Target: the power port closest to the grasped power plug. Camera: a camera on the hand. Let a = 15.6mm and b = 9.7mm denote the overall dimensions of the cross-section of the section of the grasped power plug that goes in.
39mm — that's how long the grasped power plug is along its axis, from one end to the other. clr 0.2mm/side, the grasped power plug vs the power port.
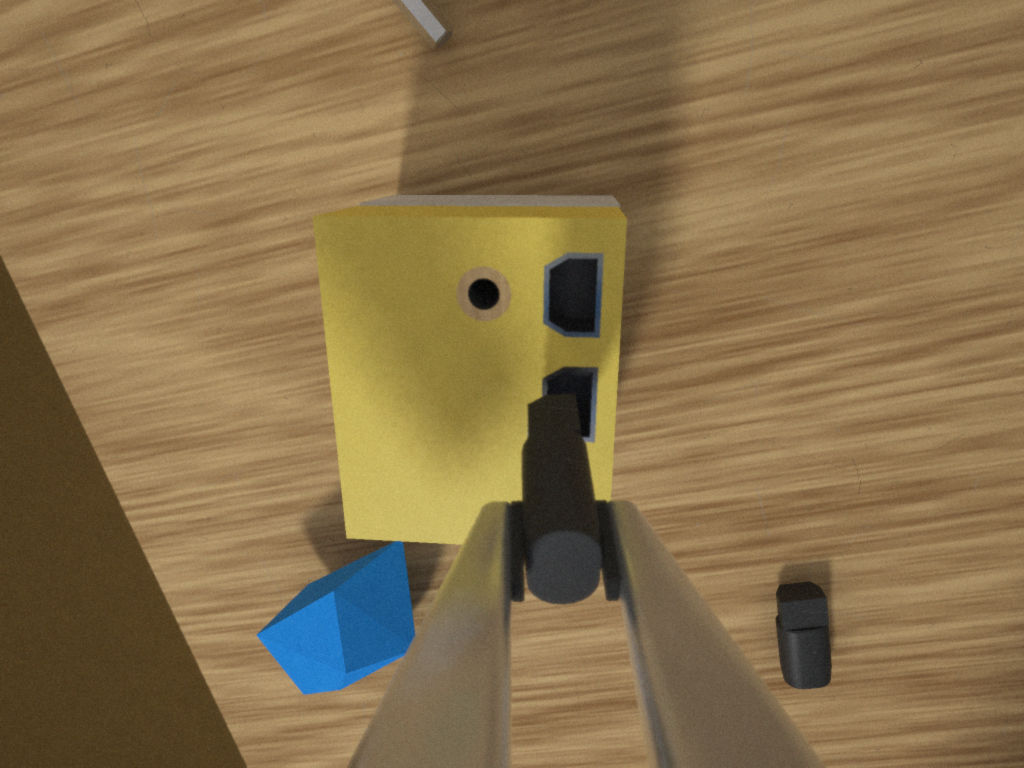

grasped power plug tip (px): x=550, y=424
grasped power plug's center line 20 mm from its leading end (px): x=556, y=488
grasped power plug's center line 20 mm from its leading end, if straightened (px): x=546, y=468

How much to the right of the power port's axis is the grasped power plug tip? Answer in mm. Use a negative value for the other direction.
-3.7

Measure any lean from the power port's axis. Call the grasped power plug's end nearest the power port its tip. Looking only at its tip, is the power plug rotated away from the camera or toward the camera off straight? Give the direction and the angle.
Toward the camera, 12.0°

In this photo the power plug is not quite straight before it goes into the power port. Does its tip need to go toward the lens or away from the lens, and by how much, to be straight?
Away from the lens, 12.0°

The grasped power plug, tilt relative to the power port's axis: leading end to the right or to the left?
left

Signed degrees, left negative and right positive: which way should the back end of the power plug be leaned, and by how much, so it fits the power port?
-5.9°
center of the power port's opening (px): x=569, y=404
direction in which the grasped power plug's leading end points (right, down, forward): [0.00, -0.53, 0.85]
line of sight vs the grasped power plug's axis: 35.9°
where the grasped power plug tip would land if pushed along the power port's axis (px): x=552, y=404
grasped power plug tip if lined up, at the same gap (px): x=568, y=425
